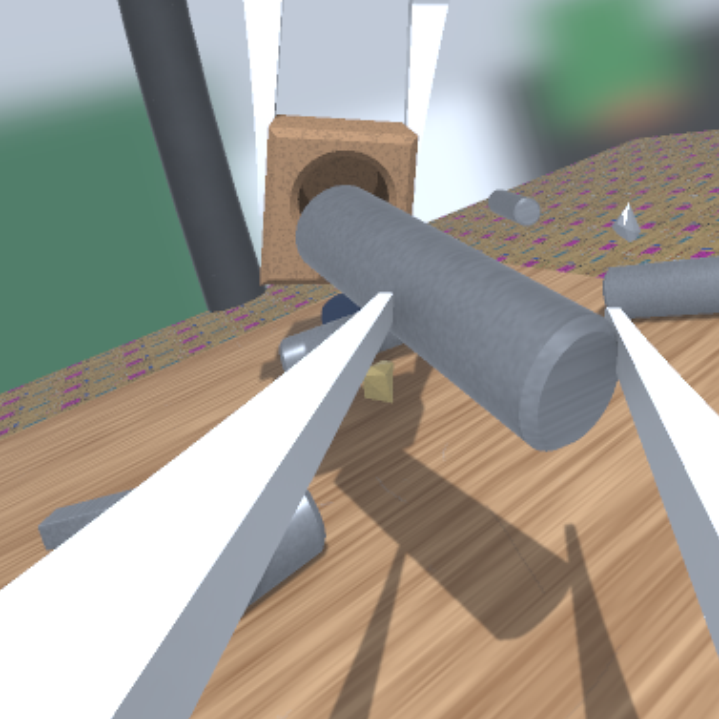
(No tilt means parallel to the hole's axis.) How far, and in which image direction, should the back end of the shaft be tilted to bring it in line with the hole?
24° to the left

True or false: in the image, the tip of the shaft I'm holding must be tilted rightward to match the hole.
True

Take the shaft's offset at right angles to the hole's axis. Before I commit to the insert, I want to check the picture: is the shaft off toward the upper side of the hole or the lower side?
It's off toward the lower side in the picture.

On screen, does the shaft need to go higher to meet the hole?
Yes

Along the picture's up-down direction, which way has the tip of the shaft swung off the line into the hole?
Upward

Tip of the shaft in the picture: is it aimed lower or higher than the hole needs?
higher

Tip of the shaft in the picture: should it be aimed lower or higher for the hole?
lower

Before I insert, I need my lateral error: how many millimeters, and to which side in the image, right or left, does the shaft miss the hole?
2.7 mm, left

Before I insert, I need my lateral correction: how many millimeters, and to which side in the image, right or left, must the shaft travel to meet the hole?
2.7 mm, right
